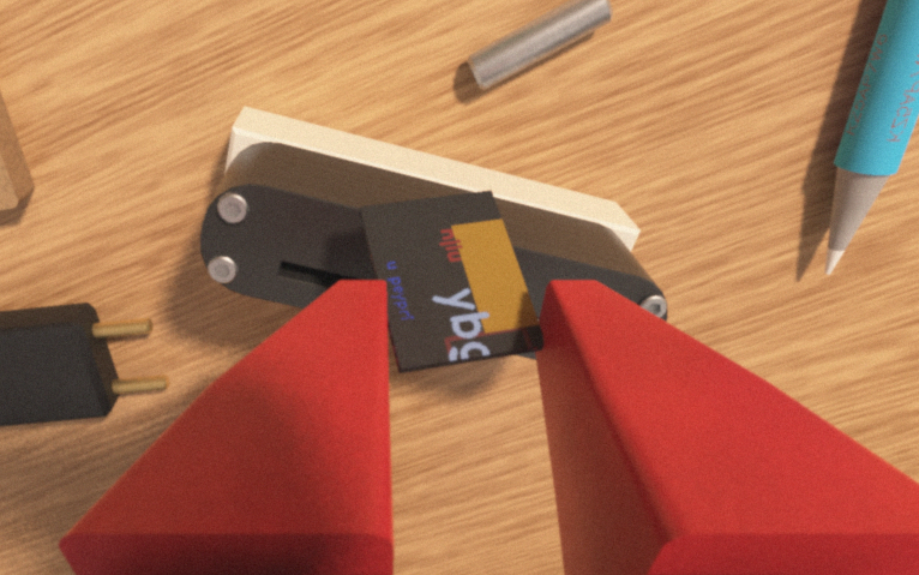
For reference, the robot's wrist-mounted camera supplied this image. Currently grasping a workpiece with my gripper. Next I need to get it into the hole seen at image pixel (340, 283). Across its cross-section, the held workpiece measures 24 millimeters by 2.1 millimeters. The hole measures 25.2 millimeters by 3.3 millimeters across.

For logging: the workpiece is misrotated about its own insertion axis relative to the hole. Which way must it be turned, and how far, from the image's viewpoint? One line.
clockwise 15 degrees
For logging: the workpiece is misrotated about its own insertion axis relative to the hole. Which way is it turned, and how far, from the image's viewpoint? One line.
counterclockwise 15 degrees
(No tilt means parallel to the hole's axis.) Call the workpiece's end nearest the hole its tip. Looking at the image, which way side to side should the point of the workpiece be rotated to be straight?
Right
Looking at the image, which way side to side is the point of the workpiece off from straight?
Left
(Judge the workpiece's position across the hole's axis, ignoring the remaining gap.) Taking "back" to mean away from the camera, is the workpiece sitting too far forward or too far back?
too far forward
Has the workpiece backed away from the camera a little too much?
No
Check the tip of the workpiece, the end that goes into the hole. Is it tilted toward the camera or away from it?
Toward the camera
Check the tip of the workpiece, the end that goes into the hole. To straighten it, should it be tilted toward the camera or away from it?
Away from it
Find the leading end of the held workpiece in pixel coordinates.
(425, 201)
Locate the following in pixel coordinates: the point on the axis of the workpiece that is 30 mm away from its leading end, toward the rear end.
(470, 348)
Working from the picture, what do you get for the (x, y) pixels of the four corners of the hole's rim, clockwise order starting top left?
(281, 261), (402, 289), (397, 303), (278, 276)
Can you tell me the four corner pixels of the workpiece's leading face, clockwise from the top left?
(359, 205), (491, 189), (489, 196), (359, 213)
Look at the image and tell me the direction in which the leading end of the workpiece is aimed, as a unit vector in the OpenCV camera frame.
[-0.21, -0.87, 0.45]
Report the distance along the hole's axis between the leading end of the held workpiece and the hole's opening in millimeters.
10.8 mm
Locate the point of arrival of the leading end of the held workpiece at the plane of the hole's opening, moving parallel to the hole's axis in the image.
(421, 182)
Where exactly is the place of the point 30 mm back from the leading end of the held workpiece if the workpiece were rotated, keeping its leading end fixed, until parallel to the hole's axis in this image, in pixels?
(441, 272)
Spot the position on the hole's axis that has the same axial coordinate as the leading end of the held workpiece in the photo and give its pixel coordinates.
(339, 307)
